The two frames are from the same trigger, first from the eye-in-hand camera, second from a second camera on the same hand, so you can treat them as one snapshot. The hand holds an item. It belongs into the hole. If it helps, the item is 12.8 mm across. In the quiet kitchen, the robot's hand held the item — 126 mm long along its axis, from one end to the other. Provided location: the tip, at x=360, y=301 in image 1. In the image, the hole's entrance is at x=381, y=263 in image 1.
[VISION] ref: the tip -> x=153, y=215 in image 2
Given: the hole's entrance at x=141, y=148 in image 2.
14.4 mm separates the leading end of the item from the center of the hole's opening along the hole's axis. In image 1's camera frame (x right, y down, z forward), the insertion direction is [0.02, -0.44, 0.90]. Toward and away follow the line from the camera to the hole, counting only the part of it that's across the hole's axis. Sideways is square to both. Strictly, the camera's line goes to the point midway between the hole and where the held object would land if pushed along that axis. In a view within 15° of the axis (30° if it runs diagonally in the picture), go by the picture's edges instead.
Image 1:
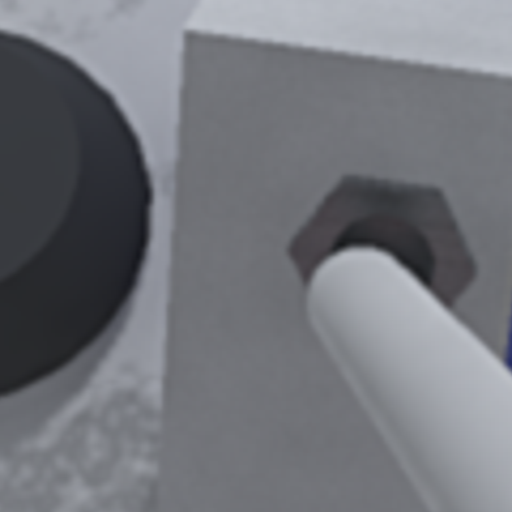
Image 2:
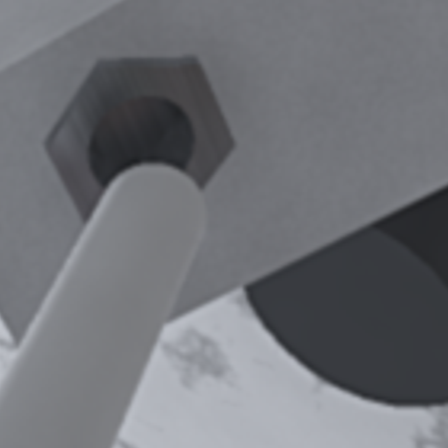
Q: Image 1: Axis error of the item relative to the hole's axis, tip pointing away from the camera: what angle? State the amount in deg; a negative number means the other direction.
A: 20
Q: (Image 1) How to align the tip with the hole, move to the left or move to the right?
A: right
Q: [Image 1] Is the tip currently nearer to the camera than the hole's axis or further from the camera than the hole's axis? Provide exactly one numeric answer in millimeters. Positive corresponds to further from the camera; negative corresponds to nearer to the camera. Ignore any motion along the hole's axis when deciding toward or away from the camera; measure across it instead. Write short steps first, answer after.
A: Image 1: tip at x=360, y=301, hole at x=381, y=263
Image 2: tip at x=153, y=215, hole at x=141, y=148
Let g be the gap along the axis, d the offset away from image 1's camera, and s the offset to the right in image 1
s ≈ -1.5 mm
In image 1 it looks 5.0 mm out along the axis: 0.45 g + 0.89 d + 0.01 s = 5.0
In image 2 it looks -1.8 mm across the axis (right is positive): 1.0 d + 0.08 s = -1.8
Solving: g = 14.5 mm, d = -1.7 mm
So: -1.7
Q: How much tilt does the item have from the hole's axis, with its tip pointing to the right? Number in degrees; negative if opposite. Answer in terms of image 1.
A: -10
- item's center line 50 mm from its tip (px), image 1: x=433, y=390
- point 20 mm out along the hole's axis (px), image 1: x=364, y=337
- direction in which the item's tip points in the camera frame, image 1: [-0.24, -0.16, 0.96]
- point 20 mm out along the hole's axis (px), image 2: x=172, y=221
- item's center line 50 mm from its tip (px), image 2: x=49, y=426
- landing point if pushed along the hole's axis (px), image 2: x=131, y=163
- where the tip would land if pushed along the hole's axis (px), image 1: x=373, y=249
